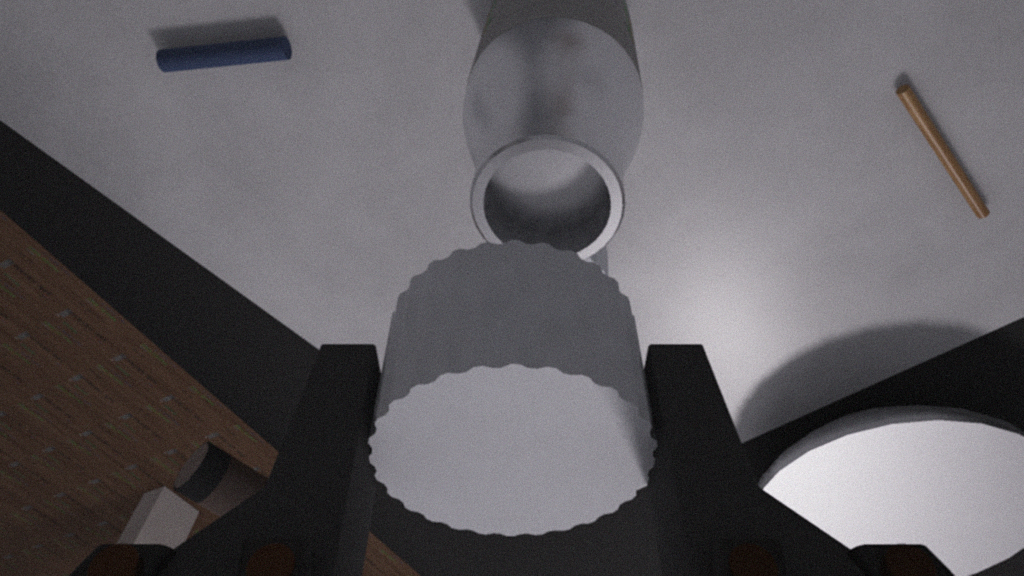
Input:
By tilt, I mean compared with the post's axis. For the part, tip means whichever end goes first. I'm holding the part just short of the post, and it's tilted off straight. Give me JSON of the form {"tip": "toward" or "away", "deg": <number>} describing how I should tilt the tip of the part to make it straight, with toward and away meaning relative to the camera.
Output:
{"tip": "away", "deg": 3}
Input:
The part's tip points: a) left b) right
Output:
a
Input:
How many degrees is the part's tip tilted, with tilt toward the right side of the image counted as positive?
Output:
-4°
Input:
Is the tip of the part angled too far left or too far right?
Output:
Too far left
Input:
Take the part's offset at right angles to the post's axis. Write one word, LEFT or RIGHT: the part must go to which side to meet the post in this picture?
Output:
RIGHT
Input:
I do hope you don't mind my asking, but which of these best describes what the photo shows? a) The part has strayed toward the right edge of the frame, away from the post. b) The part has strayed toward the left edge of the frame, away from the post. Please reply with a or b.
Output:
b
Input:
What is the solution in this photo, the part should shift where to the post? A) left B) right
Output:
B
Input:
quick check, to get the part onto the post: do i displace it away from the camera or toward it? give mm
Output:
away from the camera, 2.2 mm
